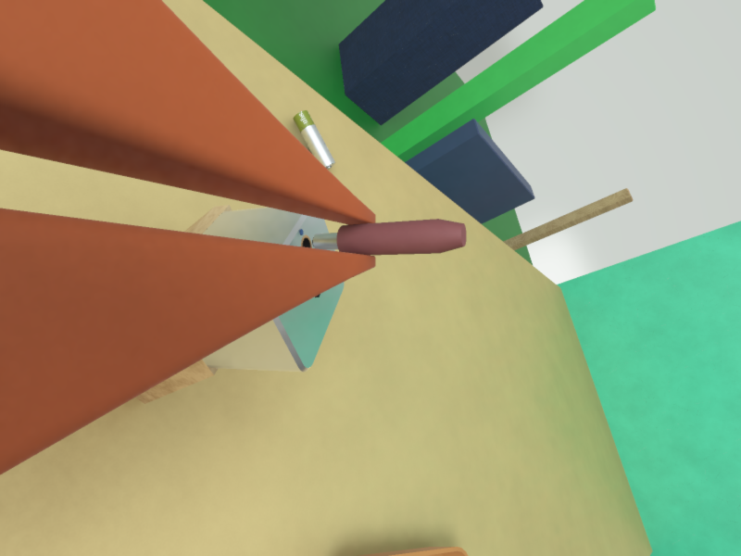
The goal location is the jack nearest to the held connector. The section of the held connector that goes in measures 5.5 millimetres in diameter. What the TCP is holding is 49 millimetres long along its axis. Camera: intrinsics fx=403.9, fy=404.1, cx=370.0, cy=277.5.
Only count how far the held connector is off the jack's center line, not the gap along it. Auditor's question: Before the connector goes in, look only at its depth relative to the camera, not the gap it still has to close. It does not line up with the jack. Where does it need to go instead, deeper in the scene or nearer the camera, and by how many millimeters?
Deeper in the scene, 2.9 mm

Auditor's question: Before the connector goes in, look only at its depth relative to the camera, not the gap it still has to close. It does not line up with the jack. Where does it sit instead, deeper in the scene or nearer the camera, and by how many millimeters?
Nearer the camera, 2.9 mm

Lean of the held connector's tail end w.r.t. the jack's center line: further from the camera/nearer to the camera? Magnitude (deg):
Nearer, 8°

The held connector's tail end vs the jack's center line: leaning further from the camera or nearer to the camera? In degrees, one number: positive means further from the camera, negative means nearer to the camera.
-8

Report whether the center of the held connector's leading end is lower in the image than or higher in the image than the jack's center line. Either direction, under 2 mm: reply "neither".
neither

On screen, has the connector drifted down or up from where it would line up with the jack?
Up
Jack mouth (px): [306, 246]
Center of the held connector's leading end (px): [315, 242]
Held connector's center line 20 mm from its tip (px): [370, 239]
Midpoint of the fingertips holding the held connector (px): [367, 241]
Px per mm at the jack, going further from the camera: 1.4
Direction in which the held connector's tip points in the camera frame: [-0.90, 0.00, 0.44]
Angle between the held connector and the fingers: 90°
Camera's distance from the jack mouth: 14.0 cm
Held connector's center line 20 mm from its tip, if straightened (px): [373, 238]
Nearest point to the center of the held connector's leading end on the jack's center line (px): [319, 245]
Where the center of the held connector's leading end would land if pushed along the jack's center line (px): [302, 242]
